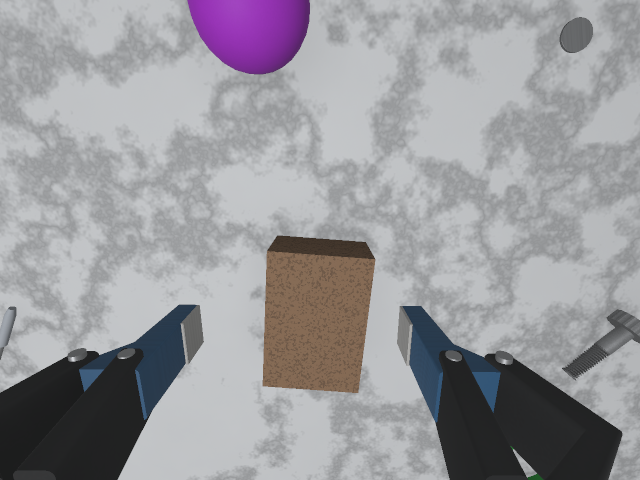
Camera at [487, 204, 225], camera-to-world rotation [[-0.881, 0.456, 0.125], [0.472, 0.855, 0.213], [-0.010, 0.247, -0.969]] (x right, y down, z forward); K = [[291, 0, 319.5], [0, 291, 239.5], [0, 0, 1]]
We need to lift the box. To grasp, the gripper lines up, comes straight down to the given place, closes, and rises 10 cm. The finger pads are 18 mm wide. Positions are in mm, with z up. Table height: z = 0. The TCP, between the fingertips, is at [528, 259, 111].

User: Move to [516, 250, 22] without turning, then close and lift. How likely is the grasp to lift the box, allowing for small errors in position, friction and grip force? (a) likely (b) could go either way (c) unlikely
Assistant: a

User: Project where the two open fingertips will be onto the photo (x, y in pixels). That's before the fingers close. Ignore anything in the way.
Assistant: [258, 242] and [377, 242]
